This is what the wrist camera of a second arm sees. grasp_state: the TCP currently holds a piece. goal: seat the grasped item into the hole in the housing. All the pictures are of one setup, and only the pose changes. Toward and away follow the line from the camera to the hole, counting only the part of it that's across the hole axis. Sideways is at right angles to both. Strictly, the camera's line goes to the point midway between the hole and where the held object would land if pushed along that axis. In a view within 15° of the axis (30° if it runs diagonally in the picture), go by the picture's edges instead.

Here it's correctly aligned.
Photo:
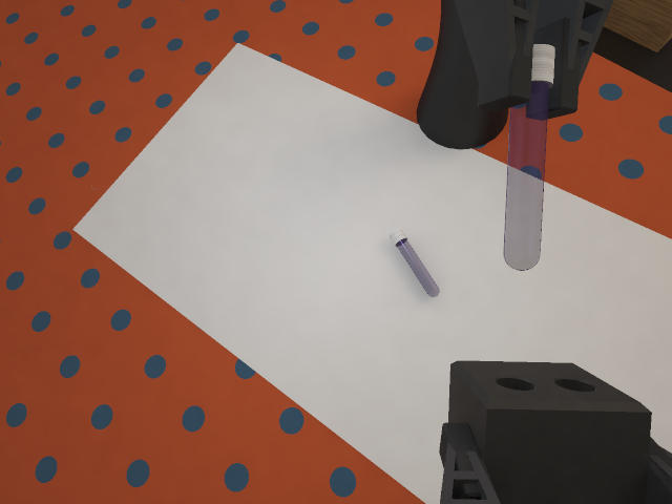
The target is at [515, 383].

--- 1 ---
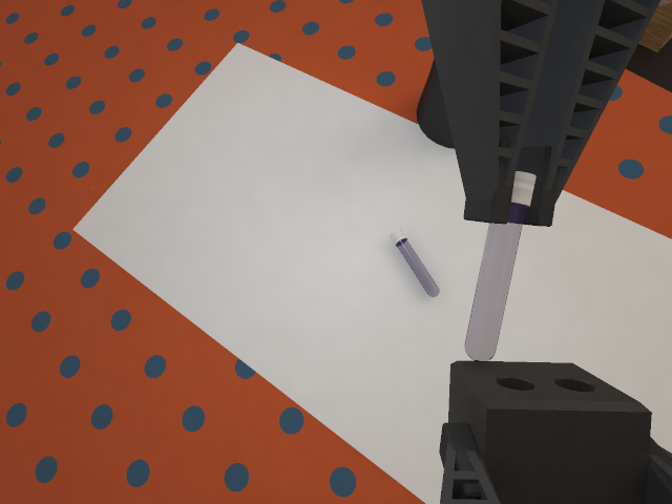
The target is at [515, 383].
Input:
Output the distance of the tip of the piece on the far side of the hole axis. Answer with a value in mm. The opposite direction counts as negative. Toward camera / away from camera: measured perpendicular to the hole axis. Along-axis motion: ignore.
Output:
8.9

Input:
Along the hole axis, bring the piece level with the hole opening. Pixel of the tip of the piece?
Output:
[477, 367]

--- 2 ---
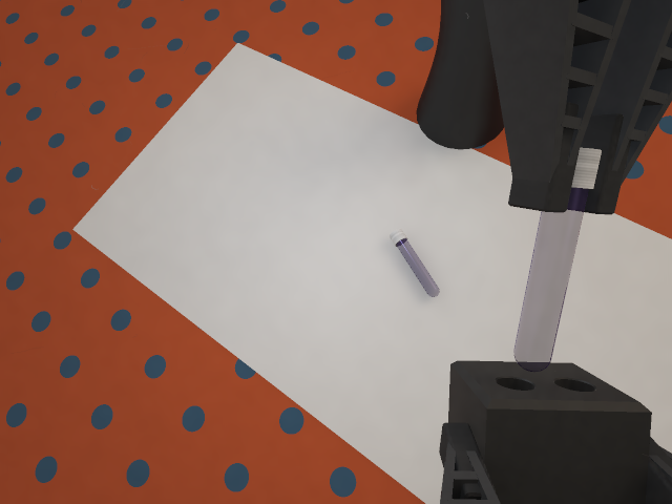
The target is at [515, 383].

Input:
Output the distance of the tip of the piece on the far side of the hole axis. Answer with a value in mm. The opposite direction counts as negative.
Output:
-2.4

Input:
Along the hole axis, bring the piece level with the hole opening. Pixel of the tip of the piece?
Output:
[528, 388]

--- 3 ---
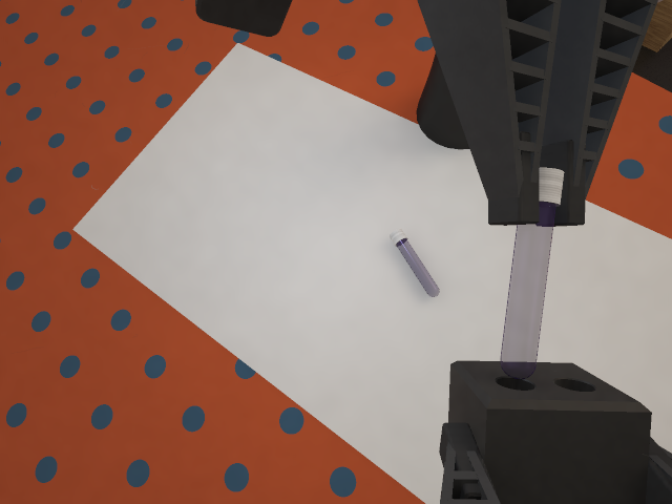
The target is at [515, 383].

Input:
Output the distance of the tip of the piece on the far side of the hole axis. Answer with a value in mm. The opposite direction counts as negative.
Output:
0.2

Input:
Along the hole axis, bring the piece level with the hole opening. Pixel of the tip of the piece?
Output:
[515, 382]

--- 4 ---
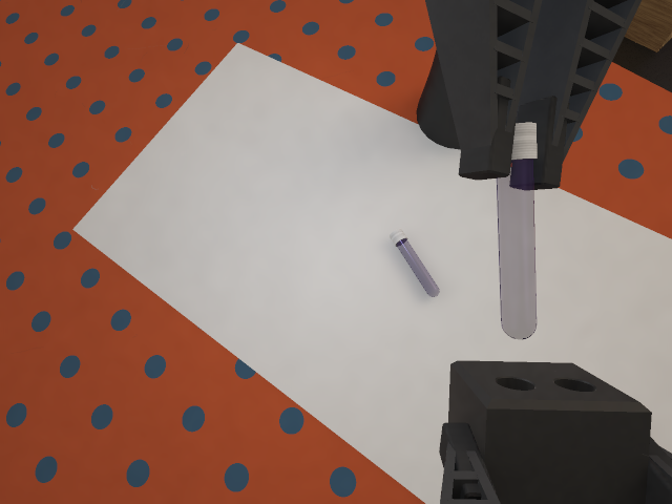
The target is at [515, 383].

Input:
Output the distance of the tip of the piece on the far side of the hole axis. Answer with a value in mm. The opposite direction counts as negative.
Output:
1.5

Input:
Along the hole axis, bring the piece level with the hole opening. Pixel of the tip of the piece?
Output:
[516, 381]

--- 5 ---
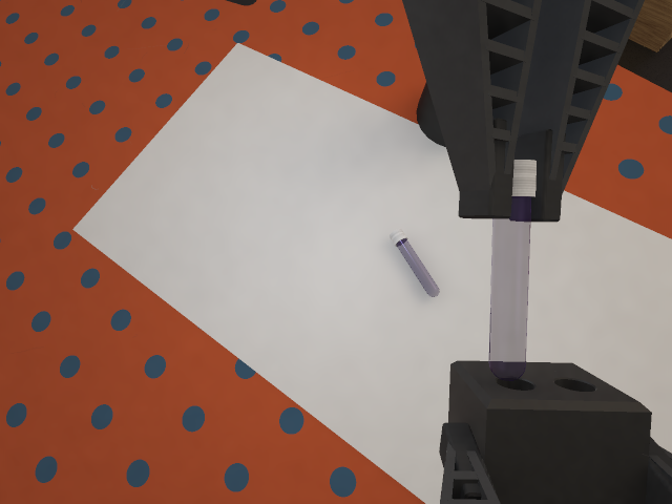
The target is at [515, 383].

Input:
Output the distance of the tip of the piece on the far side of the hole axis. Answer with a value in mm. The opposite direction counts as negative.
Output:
-4.5

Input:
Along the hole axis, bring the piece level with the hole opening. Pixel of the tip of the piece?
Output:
[506, 387]

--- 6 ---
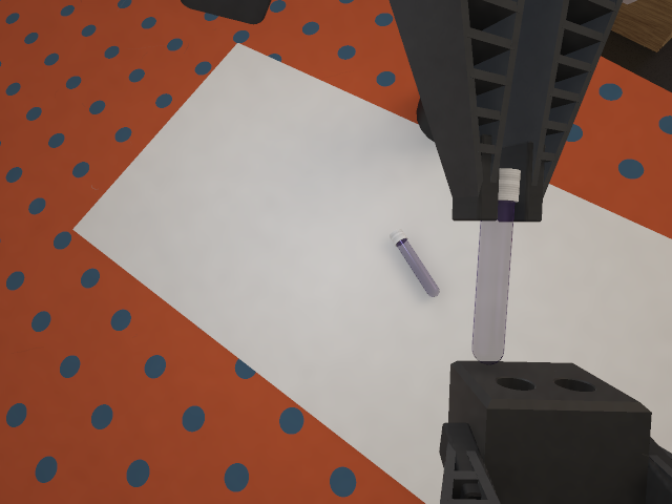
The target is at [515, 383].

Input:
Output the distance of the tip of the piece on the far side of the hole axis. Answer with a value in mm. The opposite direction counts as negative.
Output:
7.3

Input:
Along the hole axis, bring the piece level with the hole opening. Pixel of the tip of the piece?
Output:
[486, 370]

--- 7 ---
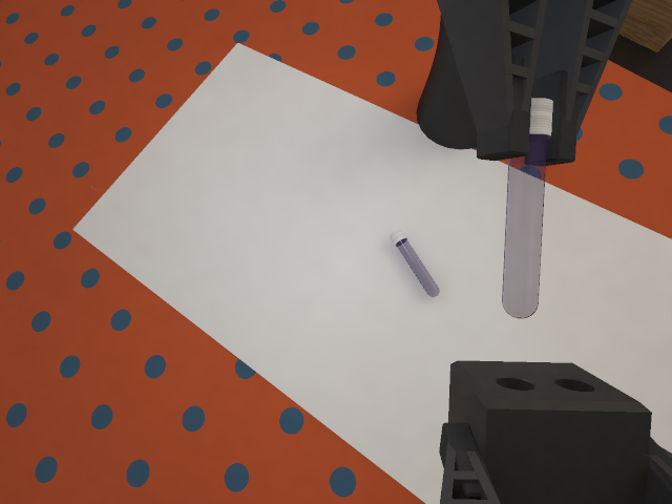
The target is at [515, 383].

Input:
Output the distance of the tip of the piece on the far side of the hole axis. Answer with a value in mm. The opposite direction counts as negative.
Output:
0.2

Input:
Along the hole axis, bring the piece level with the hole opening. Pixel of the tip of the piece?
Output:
[515, 382]
